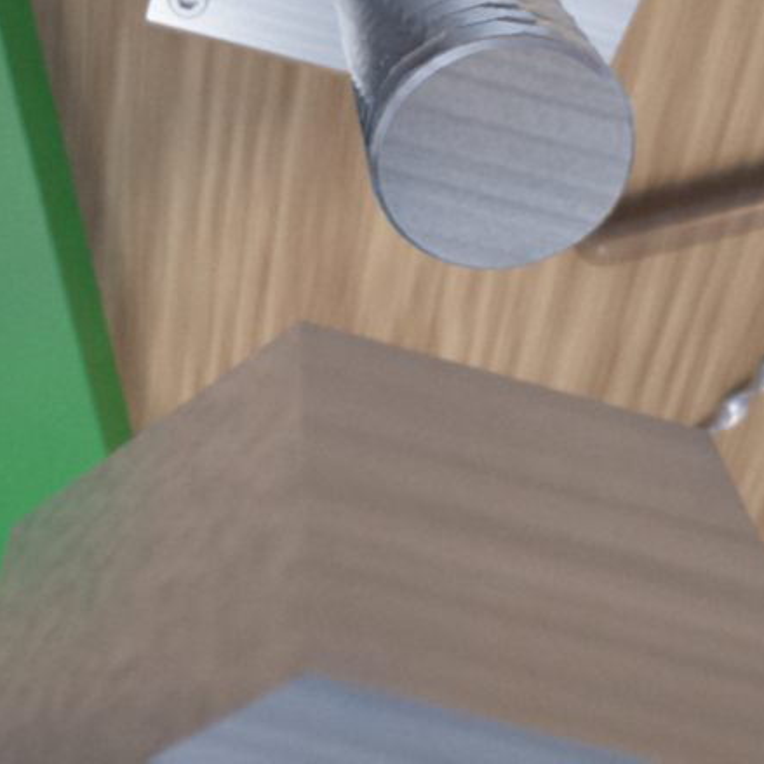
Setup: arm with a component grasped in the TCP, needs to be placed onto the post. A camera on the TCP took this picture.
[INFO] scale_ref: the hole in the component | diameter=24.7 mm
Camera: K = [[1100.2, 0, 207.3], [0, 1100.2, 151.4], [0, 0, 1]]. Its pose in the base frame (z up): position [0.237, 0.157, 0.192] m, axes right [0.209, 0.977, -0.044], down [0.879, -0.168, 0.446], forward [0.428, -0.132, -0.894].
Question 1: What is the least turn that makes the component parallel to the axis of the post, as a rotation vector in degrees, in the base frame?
[-2, -1, 0]
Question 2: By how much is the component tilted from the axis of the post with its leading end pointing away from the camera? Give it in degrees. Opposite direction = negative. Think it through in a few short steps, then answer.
If it were straight, the component would be seen about 49° from end-on
It's seen about 51° from end-on
Its back end leans 51 - 49 = 2° away from the camera, so its leading end points towards the camera
So: -2
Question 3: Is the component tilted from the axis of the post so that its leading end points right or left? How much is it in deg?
Right, 2 deg
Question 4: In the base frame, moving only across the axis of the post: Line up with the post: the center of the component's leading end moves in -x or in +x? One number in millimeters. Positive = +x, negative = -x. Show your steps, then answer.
Move right ≈ 16.4 mm, along [-0.09, 1.00, 0.00]
Move away from the camera ≈ -5.3 mm, along [1.00, 0.09, 0.00]
x: 16.4 × -0.09 + -5.3 × 1.0 = -6.8 mm
So: -6.8
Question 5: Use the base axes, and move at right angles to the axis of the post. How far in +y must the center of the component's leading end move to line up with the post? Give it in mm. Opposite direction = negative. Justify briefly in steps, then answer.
Move right ≈ 16.4 mm, along [-0.09, 1.00, 0.00]
Move away from the camera ≈ -5.3 mm, along [1.00, 0.09, 0.00]
y: 16.4 × 1.0 + -5.3 × 0.09 = 15.9 mm
So: 15.9
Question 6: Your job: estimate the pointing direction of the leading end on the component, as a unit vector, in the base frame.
[-0.02, 0.03, -1.00]
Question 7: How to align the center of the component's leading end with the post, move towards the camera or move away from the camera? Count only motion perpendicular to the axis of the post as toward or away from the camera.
Towards
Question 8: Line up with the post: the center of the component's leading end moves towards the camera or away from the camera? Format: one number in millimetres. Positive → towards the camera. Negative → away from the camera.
5.3
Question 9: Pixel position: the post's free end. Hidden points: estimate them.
[503, 162]
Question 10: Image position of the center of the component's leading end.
[377, 613]
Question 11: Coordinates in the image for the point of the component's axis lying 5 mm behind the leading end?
[383, 688]
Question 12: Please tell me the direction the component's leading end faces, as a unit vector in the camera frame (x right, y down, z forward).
[0.07, -0.47, 0.88]
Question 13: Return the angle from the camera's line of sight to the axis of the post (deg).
29 deg
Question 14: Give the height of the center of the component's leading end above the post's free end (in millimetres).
40.2 mm
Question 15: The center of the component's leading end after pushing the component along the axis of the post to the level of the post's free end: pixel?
[336, 255]
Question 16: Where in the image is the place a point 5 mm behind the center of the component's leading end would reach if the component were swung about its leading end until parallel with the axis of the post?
[385, 687]
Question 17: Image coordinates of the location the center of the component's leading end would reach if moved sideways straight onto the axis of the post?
[647, 495]
